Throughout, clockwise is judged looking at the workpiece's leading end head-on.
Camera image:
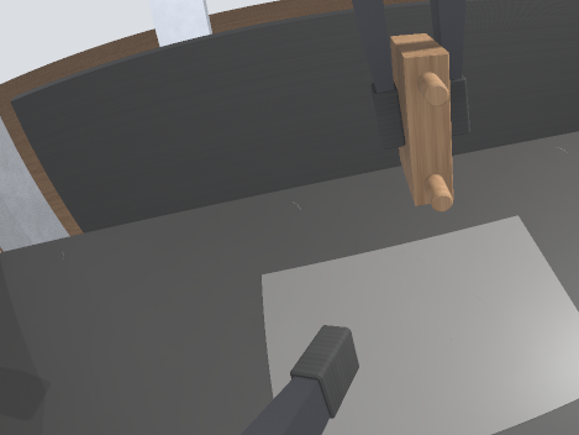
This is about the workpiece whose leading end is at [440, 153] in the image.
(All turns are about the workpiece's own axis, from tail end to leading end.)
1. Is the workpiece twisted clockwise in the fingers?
Yes
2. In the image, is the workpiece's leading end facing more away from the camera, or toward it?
Toward
